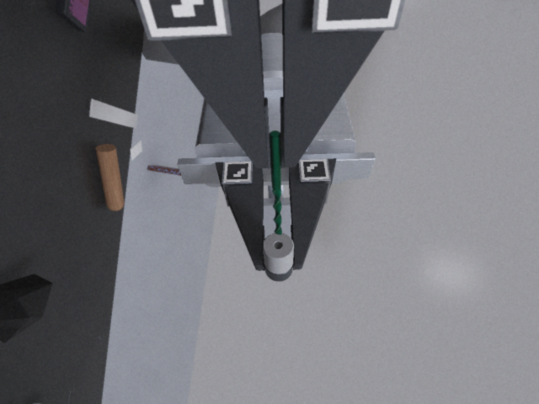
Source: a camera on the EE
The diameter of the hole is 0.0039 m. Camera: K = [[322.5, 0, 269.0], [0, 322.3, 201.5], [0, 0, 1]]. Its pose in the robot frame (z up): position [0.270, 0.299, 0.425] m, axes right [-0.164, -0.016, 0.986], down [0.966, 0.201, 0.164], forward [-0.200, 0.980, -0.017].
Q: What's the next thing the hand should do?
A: It's lined up and straight, so guide it straight in.
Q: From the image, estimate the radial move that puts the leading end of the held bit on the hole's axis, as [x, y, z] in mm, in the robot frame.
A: [0.0, 0.0, 0.0]
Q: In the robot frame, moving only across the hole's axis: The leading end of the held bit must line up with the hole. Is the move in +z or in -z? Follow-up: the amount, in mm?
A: 0.0 mm
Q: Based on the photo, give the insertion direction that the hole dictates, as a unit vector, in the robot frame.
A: [0.44, 0.89, 0.12]
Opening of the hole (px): (278, 245)
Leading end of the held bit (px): (277, 232)
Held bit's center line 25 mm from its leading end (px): (276, 195)
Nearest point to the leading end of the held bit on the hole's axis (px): (277, 233)
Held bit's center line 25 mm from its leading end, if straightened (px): (277, 195)
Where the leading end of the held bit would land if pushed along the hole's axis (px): (278, 245)
